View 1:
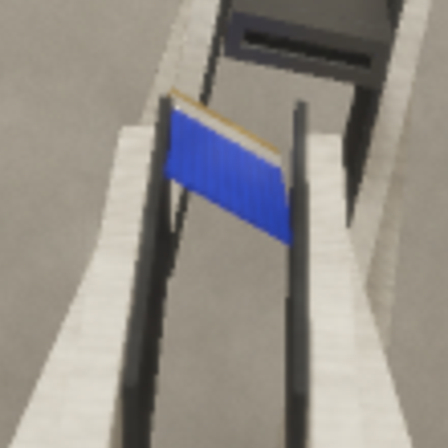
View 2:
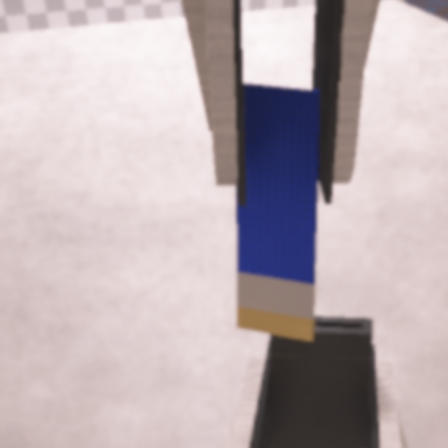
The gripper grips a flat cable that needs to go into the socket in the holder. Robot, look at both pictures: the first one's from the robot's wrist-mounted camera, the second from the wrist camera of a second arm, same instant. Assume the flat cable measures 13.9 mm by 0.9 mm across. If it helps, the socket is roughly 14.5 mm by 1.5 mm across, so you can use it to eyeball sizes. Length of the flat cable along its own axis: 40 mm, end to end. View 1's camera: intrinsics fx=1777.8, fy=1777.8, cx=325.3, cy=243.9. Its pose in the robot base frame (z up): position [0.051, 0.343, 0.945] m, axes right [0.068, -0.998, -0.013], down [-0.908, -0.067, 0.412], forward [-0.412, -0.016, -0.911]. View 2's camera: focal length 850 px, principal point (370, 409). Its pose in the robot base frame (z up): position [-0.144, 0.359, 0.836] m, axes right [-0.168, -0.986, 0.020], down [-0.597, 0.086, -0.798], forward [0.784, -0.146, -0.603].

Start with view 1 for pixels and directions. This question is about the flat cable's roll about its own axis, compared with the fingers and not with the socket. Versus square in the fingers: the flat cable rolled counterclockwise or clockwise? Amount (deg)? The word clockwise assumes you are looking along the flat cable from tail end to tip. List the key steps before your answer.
Across its tip, its midline runs from (169, 90) to (276, 151)
Square in the fingers, that would run from (161, 118) to (285, 123)
So it's rolled about 28° clockwise
Answer: clockwise, 28°
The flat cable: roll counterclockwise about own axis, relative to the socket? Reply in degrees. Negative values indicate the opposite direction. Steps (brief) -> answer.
Across its tip, its midline runs from (169, 90) to (276, 151)
Matched to the socket, that would run from (162, 108) to (283, 133)
So it's rolled about 19° clockwise
Answer: -19
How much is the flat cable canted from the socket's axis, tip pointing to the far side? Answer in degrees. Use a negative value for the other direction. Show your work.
If it were straight, the flat cable would be seen about 21° from end-on
It's seen about 11° from end-on
Its tail end leans 21 - 11 = 10° to the near side, so its tip points to the far side
Answer: 10
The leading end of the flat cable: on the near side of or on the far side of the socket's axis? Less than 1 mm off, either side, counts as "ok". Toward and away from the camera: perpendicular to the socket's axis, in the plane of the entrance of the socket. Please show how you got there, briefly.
View 1: tip at (223, 121), socket at (308, 50)
View 2: tip at (275, 333), socket at (321, 323)
Let g be the gap along the axis, d the offset away from view 1's camera, and s the offset to the right in view 1
s ≈ -9.4 mm
In view 1 it looks 7.3 mm out along the axis: 0.31 g + 0.95 d + 0.07 s = 7.3
In view 2 it looks -2.0 mm out along the axis: 0.86 g - 0.51 d + 0.09 s = -2.0
Solving: g = 3.0 mm, d = 7.4 mm
Answer: far side
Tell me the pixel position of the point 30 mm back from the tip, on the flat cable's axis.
(226, 183)
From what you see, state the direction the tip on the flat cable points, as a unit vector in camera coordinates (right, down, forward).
[-0.07, -0.26, 0.96]
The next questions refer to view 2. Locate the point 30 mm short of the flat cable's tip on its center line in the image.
(276, 154)
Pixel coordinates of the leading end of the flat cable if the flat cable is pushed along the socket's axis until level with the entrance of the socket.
(275, 349)
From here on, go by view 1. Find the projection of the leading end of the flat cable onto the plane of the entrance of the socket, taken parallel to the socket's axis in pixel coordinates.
(224, 111)
